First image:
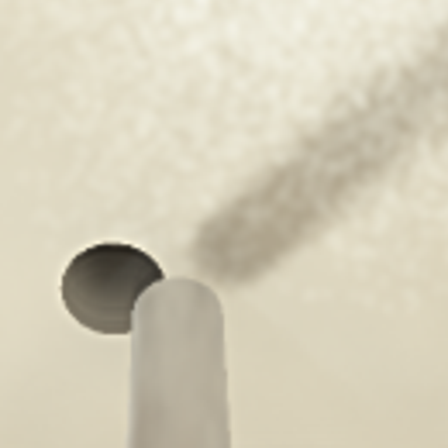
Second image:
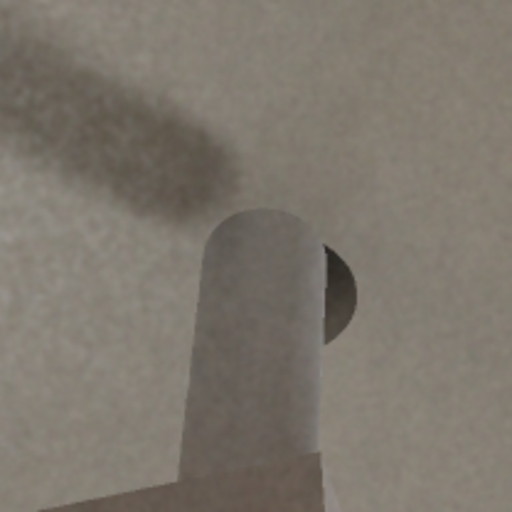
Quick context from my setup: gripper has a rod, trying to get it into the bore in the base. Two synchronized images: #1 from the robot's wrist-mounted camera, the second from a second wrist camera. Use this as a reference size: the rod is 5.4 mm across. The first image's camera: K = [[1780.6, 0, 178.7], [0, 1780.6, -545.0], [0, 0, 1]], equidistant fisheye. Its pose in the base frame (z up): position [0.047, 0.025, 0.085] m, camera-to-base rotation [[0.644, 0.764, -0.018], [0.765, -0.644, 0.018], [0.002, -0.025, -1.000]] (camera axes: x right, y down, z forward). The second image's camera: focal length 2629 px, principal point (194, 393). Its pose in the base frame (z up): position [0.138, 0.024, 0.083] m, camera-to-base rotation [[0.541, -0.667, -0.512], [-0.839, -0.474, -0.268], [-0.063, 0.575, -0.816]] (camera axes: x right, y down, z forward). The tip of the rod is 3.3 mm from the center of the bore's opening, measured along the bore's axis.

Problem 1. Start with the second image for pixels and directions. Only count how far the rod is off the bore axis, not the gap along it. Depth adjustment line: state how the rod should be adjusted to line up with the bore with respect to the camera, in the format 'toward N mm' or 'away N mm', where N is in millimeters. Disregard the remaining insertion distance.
away 4 mm

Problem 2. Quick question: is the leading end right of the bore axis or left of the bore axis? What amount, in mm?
Left, 1 mm

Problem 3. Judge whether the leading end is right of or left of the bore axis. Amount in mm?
Left, 1 mm

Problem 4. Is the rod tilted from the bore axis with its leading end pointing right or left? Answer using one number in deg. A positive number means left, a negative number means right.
0

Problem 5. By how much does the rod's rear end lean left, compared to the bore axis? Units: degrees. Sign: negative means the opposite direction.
0
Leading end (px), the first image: (178, 316)
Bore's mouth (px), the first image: (113, 289)
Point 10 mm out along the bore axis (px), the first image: (108, 362)
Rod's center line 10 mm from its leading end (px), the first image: (178, 394)
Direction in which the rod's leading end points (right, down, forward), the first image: [0.00, 0.03, 1.00]
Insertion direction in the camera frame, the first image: [0.00, 0.03, 1.00]
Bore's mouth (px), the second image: (285, 295)
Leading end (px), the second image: (264, 261)
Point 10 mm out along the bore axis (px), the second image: (277, 423)
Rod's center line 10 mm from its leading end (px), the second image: (254, 393)
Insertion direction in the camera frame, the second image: [0.06, -0.57, 0.82]
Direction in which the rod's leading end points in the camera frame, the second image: [0.06, -0.57, 0.82]
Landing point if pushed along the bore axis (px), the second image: (267, 222)
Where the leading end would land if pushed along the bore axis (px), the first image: (178, 293)

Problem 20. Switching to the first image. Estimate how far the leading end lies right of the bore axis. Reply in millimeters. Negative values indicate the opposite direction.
+4

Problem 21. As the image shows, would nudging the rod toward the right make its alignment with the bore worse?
Yes
